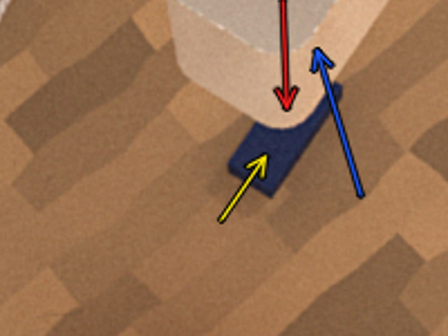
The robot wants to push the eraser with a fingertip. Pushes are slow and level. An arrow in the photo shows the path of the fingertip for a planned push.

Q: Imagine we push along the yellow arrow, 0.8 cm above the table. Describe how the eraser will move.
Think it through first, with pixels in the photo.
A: The push goes from (221, 220) to (265, 157).
In the photo, it goes mostly up.
The center of mass is at (285, 129).
The push's line passes through the center of mass.
Pushing up, through the center of mass, slides it with almost no turn.
Answer: It slides along with almost no turn.
